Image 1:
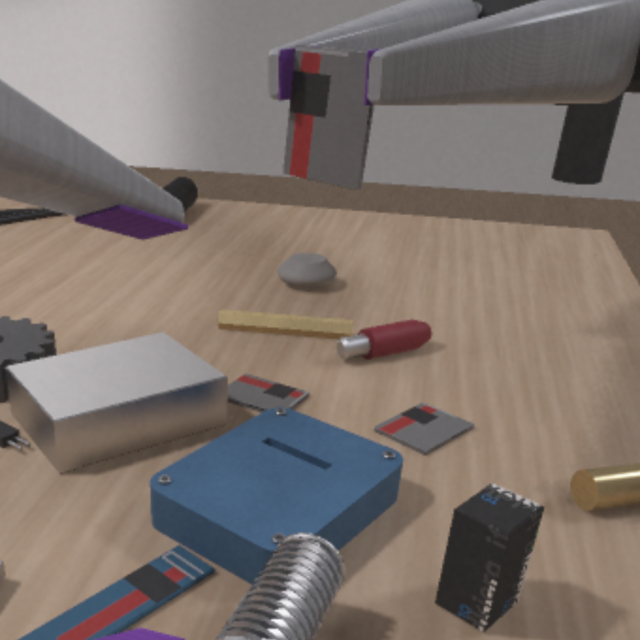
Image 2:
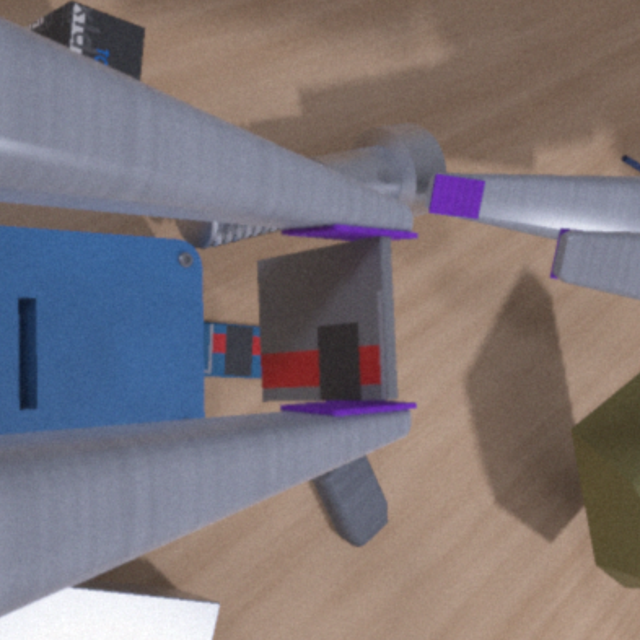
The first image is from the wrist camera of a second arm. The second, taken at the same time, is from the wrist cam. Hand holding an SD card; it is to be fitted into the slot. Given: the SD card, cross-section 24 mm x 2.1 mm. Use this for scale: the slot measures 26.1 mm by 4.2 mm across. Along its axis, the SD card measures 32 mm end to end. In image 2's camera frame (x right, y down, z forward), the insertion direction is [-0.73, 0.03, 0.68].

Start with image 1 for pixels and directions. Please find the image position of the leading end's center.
(320, 181)
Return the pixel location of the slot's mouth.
(296, 453)
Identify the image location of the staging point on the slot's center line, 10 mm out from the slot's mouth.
(298, 426)
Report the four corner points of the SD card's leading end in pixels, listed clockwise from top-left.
(282, 173), (287, 172), (361, 189), (357, 190)
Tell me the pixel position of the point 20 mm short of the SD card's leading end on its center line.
(331, 101)
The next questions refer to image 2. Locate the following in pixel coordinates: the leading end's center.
(264, 330)
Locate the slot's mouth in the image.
(27, 353)
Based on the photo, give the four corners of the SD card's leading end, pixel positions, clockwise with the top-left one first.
(256, 260), (266, 261), (272, 401), (261, 401)
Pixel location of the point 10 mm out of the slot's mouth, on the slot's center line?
(46, 353)
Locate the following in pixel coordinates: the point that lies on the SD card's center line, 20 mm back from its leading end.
(338, 322)
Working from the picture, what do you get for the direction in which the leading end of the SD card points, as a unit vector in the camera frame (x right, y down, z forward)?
[-0.71, 0.07, 0.70]
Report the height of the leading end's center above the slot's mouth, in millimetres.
88
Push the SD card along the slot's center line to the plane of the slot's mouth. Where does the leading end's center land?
(40, 340)
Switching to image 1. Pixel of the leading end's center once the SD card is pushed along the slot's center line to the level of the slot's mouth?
(298, 459)
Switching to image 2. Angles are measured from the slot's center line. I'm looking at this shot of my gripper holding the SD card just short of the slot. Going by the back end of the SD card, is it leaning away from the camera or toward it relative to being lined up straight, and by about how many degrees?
Toward the camera, 1.5°
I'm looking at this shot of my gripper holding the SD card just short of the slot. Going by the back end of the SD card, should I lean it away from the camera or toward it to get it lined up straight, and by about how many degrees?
Away from the camera, 1.5°
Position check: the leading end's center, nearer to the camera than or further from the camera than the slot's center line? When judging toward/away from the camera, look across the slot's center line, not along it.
Further
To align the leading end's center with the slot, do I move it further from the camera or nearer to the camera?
Nearer
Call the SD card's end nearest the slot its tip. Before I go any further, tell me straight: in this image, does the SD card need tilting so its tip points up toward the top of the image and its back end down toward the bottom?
Yes
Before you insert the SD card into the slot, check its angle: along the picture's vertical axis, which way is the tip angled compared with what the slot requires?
Down
